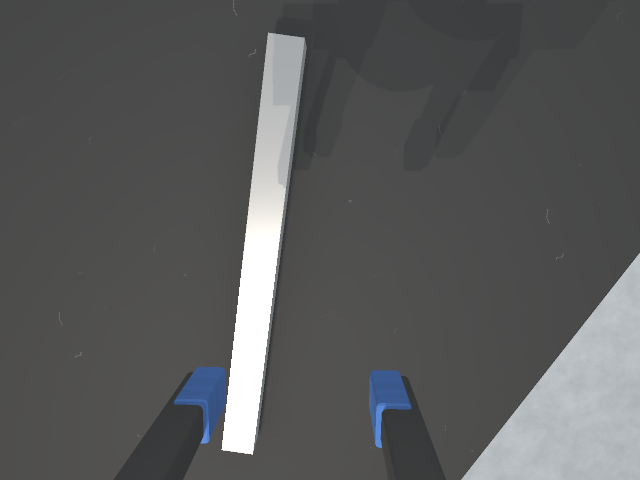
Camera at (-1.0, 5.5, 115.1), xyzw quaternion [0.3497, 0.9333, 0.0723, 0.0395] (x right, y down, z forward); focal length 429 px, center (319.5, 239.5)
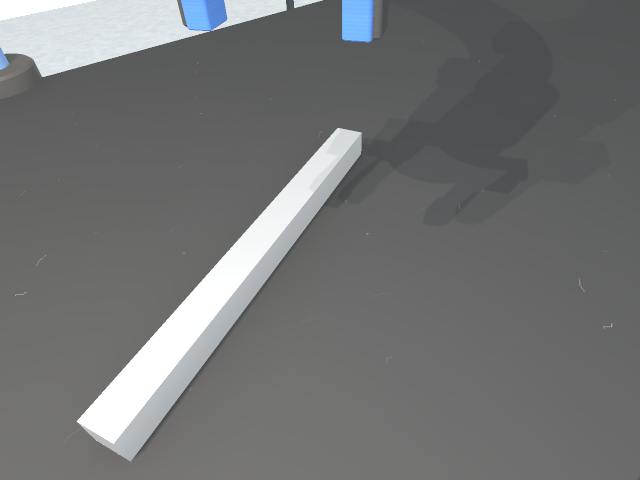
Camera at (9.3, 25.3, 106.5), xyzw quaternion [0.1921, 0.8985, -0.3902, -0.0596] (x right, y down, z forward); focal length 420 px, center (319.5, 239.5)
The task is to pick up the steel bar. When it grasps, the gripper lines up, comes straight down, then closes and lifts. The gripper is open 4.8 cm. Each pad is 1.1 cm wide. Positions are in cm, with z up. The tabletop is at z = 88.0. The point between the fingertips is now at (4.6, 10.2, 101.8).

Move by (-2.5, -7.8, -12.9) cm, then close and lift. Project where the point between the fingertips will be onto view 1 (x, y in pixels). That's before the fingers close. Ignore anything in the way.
(259, 164)

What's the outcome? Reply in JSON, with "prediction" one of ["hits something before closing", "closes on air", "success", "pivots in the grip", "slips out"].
{"prediction": "pivots in the grip"}
